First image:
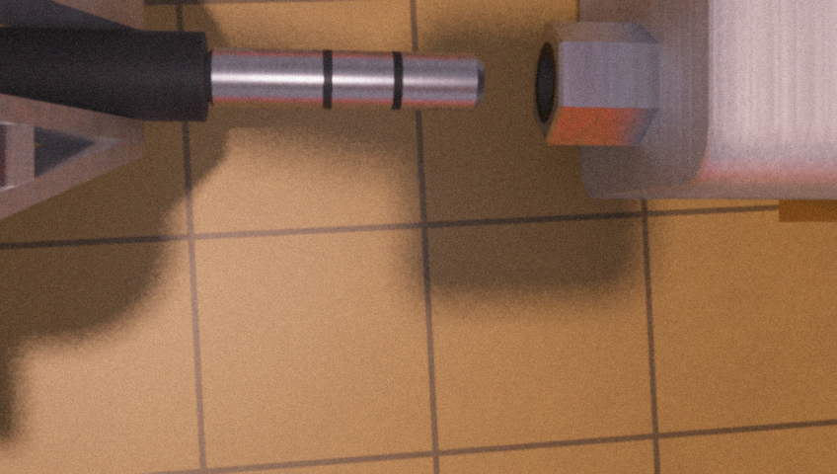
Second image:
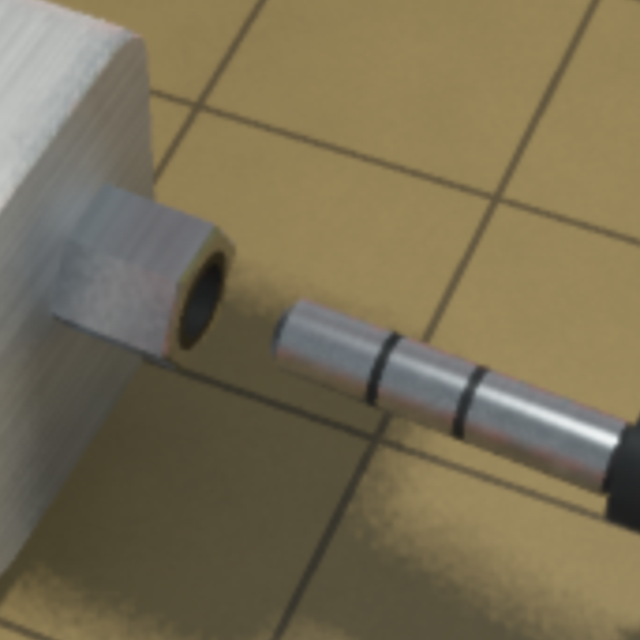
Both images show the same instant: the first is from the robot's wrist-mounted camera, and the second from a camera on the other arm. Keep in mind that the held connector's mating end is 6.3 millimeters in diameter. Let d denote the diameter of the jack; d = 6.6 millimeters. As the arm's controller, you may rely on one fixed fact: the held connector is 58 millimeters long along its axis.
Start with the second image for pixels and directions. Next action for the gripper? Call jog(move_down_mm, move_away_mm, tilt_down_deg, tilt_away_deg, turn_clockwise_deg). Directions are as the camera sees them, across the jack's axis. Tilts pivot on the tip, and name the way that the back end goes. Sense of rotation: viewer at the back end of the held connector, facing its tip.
jog(0.1, -0.1, 0, 0, 0)
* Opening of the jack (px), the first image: [545, 82]
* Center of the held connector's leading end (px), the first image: [480, 82]
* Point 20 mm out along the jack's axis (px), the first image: [366, 79]
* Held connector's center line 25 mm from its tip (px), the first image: [252, 78]
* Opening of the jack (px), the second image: [202, 300]
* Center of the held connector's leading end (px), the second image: [282, 330]
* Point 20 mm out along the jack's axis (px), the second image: [422, 385]
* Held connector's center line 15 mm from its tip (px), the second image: [450, 395]
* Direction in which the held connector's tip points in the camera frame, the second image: [-0.85, -0.31, 0.42]
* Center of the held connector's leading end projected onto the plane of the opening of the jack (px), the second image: [203, 299]
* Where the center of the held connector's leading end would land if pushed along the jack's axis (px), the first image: [545, 83]
